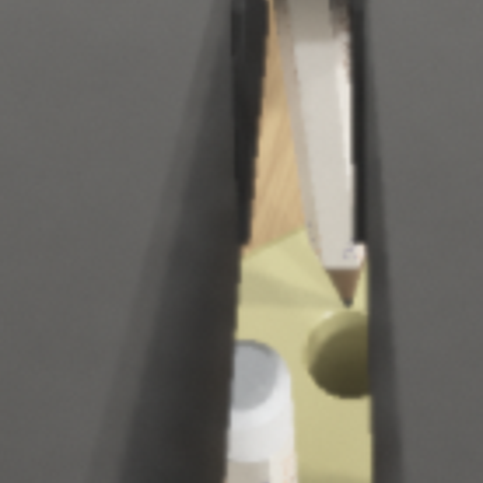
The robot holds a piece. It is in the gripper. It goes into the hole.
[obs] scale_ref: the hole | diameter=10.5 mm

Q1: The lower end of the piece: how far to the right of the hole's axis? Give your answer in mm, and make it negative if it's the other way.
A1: -0.2

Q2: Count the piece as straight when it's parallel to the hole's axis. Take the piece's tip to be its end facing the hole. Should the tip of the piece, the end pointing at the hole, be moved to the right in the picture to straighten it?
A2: No

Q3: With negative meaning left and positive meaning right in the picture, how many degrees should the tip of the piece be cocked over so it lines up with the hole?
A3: -3°

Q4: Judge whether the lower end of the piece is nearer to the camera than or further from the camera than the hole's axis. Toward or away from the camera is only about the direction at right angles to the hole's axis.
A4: Further

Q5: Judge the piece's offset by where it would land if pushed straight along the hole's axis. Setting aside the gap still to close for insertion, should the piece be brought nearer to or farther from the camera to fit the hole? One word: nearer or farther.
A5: nearer

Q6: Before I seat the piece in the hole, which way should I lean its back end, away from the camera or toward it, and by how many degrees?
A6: Toward the camera, by 3 degrees.

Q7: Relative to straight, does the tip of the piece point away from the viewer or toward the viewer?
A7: toward

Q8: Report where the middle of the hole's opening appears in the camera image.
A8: (350, 353)

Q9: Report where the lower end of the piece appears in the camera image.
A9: (348, 306)

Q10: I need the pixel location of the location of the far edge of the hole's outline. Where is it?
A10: (350, 310)

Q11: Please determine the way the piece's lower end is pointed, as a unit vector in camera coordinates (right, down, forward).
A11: [0.06, 0.62, 0.78]

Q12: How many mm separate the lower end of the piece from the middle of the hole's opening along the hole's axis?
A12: 0.2 mm

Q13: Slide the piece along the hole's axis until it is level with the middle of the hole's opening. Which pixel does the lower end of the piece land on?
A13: (348, 306)

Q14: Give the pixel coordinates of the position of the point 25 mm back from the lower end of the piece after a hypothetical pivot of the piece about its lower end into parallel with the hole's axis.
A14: (348, 207)
